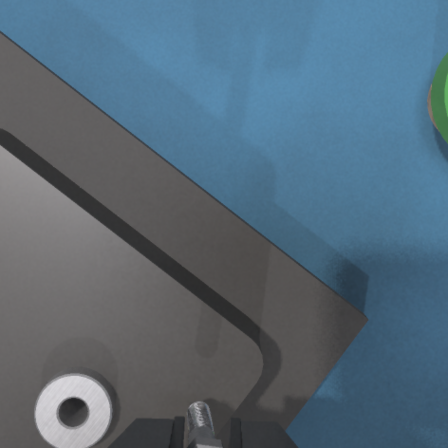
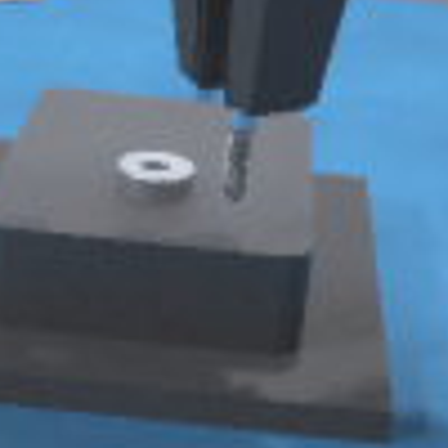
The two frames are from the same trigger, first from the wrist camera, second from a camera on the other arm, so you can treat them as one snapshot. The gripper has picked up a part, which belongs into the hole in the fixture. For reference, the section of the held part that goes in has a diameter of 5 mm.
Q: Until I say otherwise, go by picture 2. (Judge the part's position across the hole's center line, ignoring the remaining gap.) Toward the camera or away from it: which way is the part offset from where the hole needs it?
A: Toward

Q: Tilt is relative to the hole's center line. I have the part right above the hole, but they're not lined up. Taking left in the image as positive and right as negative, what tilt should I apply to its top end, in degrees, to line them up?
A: 2.4°

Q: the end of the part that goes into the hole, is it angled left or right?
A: left

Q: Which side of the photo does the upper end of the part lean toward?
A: The right.

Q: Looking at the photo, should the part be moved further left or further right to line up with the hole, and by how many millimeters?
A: Further left, 16 mm

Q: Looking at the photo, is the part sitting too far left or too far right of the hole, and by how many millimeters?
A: Too far right, 16 mm

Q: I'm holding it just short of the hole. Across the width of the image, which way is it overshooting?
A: To the right.

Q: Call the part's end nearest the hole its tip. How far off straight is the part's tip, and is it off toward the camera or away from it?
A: 3.2°, away from the camera
